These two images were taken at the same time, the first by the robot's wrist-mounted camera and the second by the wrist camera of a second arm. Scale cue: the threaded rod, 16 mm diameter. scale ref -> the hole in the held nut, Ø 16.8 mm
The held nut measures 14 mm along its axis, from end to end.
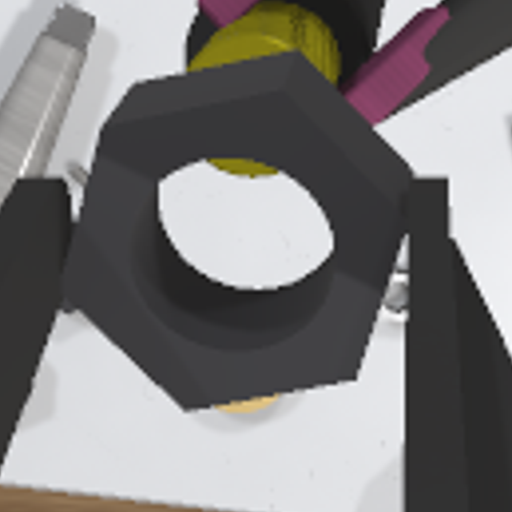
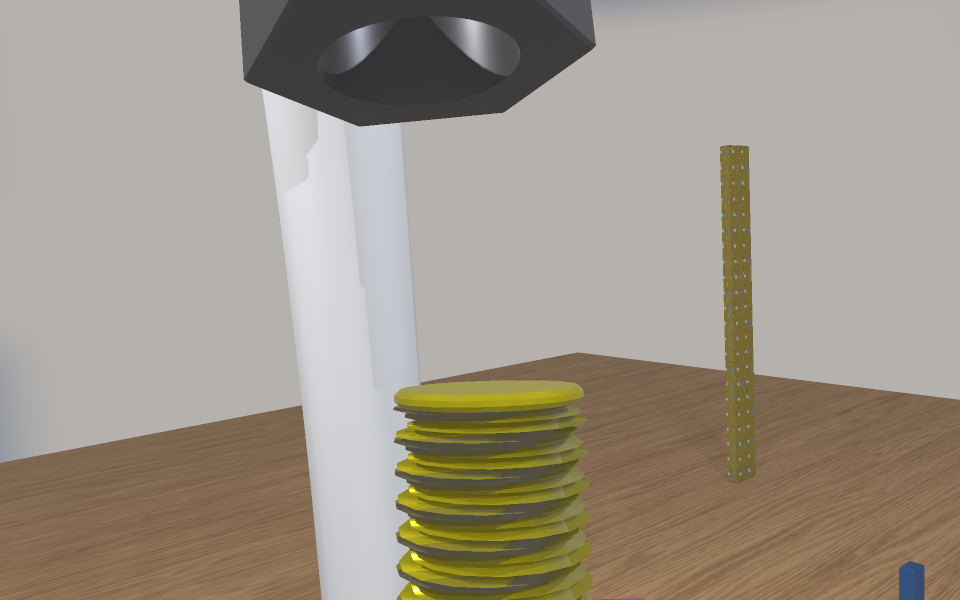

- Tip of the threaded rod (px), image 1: (250,107)
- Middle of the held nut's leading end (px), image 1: (252,201)
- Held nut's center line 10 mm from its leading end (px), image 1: (237,241)
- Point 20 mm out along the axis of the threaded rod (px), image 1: (228,143)
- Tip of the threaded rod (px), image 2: (488,386)
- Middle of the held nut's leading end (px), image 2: (420,66)
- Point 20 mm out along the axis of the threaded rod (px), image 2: (481,143)
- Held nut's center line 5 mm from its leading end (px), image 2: (415,10)
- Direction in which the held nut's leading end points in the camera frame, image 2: [0.10, 0.99, -0.13]
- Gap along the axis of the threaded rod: 26.8 mm
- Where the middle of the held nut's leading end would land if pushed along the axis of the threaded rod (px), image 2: (429,388)
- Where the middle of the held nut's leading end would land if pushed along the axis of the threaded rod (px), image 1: (278,144)

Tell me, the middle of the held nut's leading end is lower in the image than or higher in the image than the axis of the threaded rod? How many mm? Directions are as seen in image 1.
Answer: Lower, 4.0 mm

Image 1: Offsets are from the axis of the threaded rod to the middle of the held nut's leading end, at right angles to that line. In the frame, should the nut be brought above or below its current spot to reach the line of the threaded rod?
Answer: Above

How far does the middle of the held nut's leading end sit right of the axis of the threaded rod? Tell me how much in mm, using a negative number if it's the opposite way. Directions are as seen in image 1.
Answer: 2.8

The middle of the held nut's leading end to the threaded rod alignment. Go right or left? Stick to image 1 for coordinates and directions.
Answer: Left

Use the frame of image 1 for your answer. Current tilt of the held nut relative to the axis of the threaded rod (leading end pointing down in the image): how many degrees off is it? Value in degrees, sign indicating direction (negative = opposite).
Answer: -6

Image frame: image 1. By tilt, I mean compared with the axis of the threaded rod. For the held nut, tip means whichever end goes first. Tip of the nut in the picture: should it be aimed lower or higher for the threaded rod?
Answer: lower

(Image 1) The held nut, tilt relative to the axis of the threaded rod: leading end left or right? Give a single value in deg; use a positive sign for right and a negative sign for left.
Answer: 1
